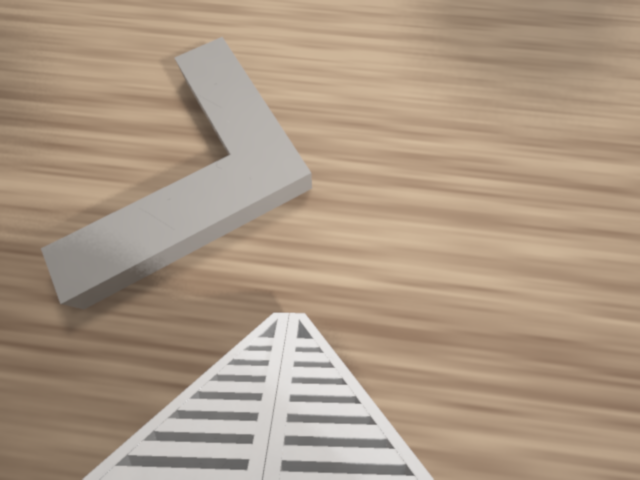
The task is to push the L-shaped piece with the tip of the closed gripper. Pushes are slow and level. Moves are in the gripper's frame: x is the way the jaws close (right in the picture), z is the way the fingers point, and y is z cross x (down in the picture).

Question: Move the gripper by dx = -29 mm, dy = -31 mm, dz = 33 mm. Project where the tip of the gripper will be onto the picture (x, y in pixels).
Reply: (208, 185)

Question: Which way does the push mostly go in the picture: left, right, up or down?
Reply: up

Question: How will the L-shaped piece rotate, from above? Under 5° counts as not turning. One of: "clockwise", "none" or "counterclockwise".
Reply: none

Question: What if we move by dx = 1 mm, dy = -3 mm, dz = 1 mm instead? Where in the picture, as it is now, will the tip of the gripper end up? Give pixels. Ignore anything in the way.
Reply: (295, 319)
